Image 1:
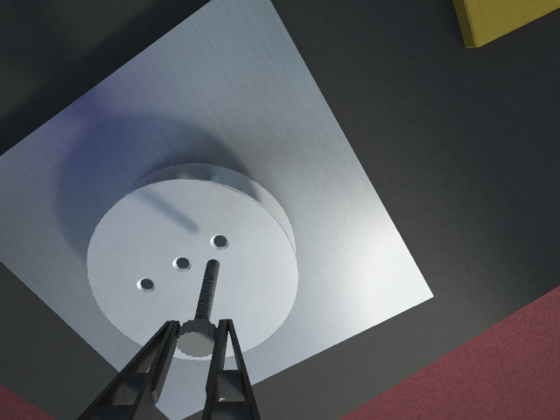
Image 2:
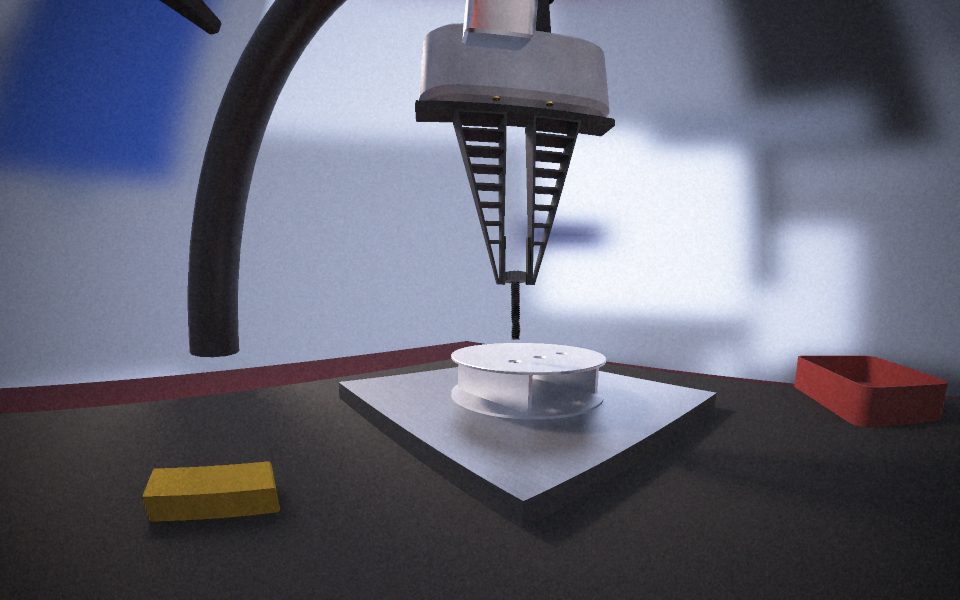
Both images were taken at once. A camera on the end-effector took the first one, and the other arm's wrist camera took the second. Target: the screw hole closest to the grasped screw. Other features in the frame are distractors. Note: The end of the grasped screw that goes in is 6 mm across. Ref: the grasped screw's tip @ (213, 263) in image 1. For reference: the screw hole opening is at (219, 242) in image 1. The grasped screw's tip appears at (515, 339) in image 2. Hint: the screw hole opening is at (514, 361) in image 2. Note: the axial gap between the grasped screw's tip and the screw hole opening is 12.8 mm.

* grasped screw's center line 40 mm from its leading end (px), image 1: (197, 339)
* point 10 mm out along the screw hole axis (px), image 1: (217, 252)
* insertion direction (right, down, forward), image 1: [-0.02, -0.38, 0.93]
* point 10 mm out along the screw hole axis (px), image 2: (514, 345)
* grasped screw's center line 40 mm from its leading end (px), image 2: (515, 276)
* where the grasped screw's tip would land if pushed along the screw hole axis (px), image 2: (515, 359)
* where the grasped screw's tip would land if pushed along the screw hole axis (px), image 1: (217, 249)
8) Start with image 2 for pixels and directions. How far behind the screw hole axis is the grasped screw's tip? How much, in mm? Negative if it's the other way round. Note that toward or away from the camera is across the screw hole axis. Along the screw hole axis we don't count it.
4
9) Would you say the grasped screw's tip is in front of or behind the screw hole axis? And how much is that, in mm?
behind, 4 mm
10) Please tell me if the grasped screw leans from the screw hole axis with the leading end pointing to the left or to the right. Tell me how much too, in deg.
right, 2°
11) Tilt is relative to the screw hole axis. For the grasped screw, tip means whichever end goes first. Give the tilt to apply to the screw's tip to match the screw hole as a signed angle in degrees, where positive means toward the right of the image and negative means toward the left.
-2°
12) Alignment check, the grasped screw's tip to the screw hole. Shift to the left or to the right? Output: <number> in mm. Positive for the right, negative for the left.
-1
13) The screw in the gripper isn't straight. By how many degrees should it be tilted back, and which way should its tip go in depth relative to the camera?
11°, tip away from the camera
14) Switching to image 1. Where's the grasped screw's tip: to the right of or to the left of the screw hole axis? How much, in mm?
0 mm
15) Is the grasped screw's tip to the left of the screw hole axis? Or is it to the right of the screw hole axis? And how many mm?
0 mm
